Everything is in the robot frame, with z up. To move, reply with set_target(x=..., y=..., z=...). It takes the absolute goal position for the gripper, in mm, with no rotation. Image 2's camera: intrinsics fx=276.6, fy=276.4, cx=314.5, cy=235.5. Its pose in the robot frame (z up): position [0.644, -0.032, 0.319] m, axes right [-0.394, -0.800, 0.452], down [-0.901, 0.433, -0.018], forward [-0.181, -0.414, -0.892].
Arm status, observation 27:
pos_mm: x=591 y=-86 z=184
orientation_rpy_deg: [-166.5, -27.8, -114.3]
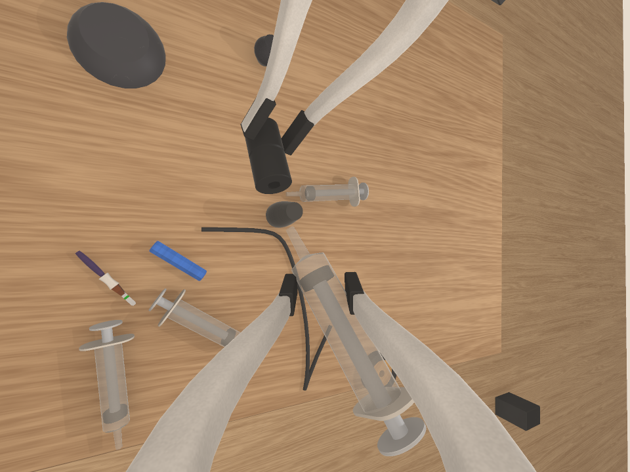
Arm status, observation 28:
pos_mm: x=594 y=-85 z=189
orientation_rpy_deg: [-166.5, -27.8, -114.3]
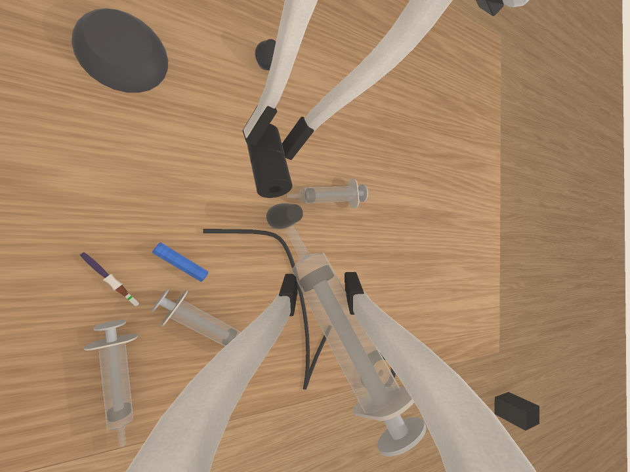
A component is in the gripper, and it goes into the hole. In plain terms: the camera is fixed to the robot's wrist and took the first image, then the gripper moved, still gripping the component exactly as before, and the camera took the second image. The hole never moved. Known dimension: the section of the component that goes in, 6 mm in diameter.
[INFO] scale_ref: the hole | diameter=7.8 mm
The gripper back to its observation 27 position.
set_target(x=591, y=-86, z=184)
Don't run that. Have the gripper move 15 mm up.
set_target(x=594, y=-85, z=204)
